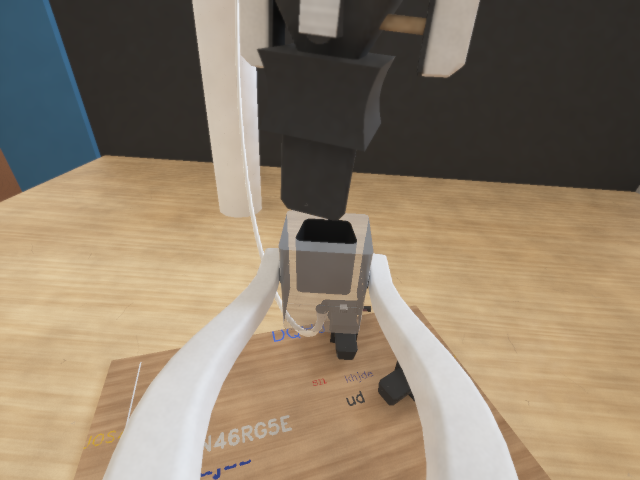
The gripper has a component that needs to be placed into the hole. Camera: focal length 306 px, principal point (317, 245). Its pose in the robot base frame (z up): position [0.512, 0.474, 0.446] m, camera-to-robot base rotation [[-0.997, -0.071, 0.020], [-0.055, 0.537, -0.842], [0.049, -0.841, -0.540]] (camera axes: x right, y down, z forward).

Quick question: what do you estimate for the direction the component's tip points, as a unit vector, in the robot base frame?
[0.05, -0.09, -0.99]
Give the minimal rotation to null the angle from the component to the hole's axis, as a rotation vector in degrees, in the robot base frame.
[0, 4, 0]
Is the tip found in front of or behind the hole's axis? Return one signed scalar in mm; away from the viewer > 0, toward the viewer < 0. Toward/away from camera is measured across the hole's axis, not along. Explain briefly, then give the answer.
Tip at (316, 206), hole at (326, 230)
Gap along the axis ≈ 12.1 mm
Pushed straight in, it lands at (315, 238)
Its miss has a component of 8.2 px toward the viewer
Scale that way ≈ 1.76 px/mm
Offset = 8.2 / 1.76 = 4.7 mm
Answer: -4.7
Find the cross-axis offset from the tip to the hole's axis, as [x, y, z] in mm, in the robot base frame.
[-3.5, -4.7, 0.5]
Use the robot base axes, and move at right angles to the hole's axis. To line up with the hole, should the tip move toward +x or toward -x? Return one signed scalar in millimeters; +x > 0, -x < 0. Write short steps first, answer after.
Move to the right ≈ 3.6 mm, along [-1.00, -0.02, 0.02]
Move away from the viewer ≈ 4.7 mm, along [0.02, -1.00, 0.09]
x: 3.6 × -1.0 + 4.7 × 0.02 = -3.5 mm
Answer: -3.5
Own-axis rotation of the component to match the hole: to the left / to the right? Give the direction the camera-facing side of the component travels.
right
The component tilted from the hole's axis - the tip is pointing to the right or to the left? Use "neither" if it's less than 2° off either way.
left
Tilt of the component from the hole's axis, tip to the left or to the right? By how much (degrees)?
left, 4°
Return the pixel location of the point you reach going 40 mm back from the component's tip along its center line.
(333, 50)
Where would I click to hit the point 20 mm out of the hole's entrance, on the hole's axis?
(330, 175)
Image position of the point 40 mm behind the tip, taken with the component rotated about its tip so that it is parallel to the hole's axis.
(321, 49)
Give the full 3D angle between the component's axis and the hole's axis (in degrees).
4°
